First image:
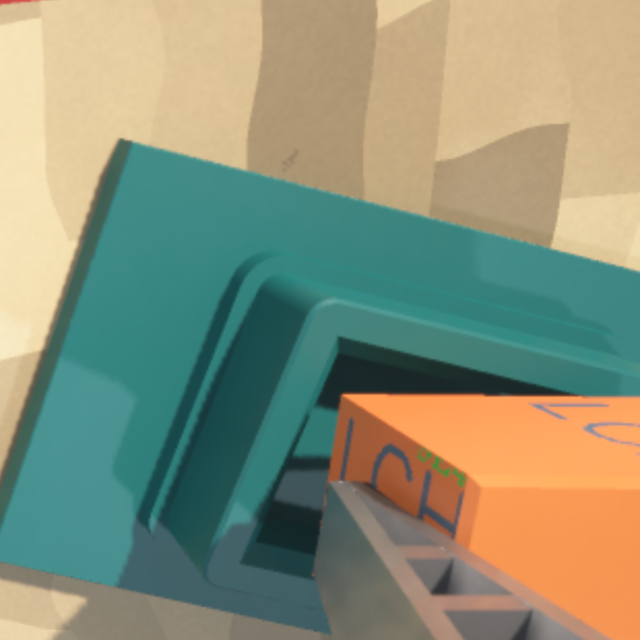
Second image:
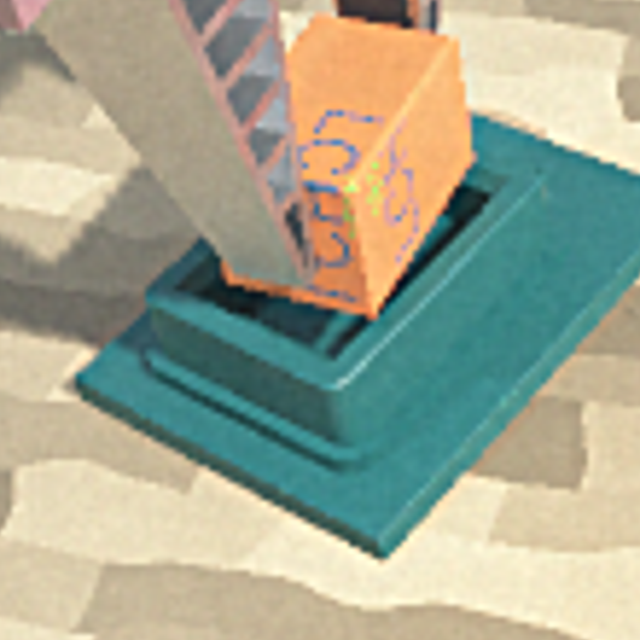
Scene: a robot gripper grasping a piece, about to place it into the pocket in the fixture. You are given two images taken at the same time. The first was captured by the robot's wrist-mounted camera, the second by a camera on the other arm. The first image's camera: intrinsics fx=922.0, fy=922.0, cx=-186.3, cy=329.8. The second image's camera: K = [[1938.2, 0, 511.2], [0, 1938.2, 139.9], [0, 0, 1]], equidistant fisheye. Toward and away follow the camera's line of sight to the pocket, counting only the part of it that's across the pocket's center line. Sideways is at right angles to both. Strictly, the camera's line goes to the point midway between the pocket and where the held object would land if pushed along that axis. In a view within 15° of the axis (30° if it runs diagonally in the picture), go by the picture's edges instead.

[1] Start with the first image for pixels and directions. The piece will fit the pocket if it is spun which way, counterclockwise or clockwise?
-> clockwise

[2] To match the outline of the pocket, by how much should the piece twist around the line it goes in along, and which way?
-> Clockwise, 13.8°.
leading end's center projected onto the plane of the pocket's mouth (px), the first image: (460, 475)
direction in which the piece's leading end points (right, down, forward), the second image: [0.08, 0.78, 0.63]

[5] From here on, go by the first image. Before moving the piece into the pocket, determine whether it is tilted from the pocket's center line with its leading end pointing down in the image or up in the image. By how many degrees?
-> down, 0.6°
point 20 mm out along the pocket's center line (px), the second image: (315, 111)
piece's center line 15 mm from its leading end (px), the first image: (592, 560)
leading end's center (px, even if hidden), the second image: (353, 223)
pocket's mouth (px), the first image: (452, 493)

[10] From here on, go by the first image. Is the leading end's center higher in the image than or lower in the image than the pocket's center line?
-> higher

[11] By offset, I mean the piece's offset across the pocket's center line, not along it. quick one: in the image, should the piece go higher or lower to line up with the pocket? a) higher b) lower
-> b
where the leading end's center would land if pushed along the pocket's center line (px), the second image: (357, 237)
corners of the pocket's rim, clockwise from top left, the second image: (195, 283), (358, 132), (491, 183), (328, 346)
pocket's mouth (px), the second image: (344, 232)
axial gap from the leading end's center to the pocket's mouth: 2.5 mm
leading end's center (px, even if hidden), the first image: (477, 486)

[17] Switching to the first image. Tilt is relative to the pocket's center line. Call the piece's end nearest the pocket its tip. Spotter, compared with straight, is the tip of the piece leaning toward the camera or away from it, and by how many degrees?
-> Away from the camera, 2.5°

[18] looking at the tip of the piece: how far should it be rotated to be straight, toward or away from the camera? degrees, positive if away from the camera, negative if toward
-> -2.5°

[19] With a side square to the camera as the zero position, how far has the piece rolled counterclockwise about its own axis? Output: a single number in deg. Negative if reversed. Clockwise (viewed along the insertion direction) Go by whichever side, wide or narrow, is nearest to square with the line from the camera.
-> 31.7
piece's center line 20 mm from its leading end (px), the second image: (331, 97)
